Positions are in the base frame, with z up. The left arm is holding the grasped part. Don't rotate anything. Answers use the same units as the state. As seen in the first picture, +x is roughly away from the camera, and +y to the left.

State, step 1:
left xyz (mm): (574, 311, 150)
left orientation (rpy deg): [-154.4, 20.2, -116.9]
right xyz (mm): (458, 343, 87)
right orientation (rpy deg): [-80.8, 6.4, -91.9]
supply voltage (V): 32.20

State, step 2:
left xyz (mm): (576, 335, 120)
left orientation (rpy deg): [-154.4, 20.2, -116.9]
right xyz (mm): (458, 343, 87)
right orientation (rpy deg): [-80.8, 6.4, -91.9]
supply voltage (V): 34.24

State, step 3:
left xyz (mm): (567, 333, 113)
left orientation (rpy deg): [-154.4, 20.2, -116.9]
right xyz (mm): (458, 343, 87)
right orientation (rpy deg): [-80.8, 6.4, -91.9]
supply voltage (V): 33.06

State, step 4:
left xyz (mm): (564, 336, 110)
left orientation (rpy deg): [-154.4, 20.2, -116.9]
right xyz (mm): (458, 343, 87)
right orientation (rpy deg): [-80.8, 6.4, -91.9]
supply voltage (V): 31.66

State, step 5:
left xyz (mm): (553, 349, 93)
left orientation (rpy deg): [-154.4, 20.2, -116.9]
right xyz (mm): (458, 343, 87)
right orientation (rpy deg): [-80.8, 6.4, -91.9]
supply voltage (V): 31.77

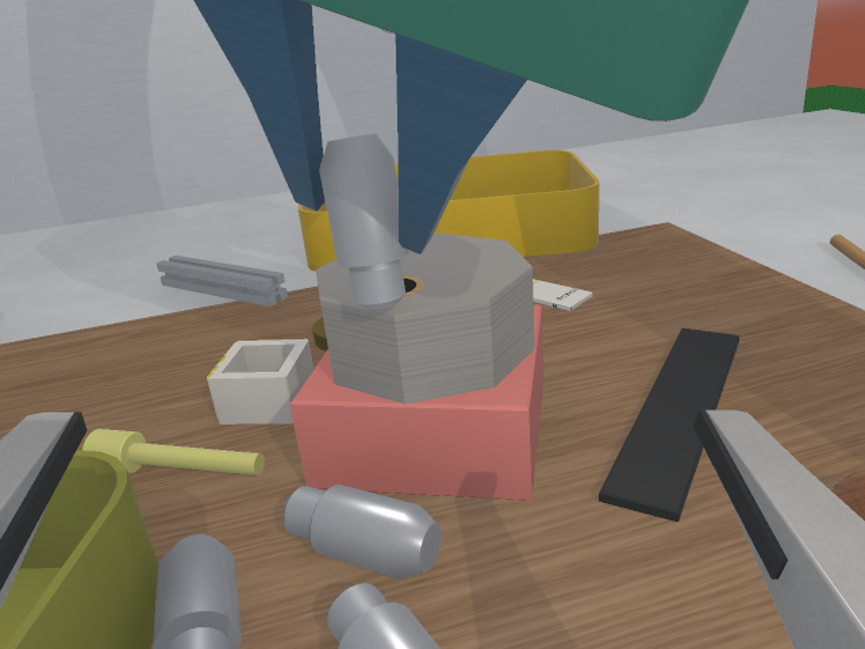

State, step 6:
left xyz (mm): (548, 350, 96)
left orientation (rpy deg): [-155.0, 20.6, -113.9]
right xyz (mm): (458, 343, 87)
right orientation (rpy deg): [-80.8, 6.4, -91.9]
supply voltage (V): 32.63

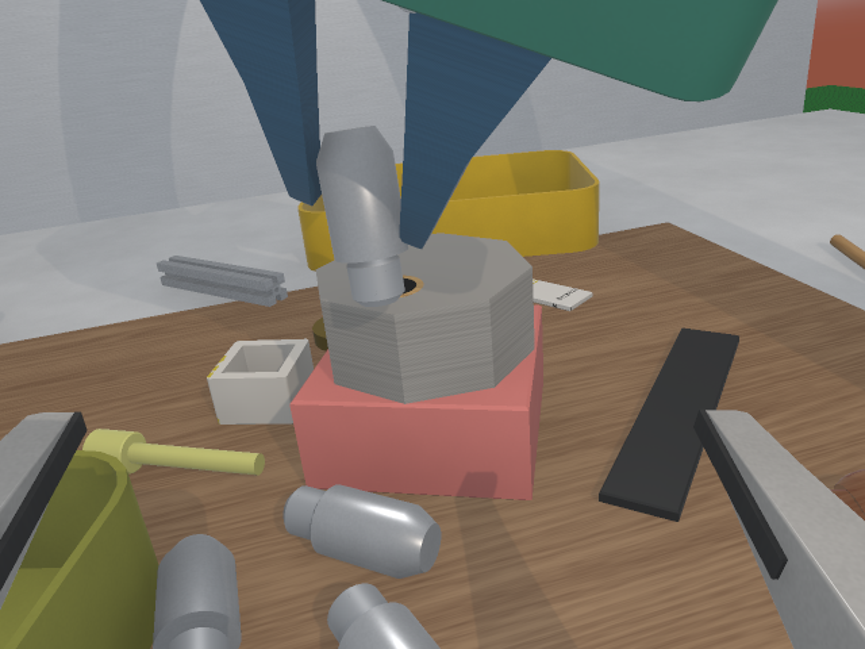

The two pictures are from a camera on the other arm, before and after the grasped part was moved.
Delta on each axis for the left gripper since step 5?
(-5, 1, 3)
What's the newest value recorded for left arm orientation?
[-155.0, 20.6, -113.9]
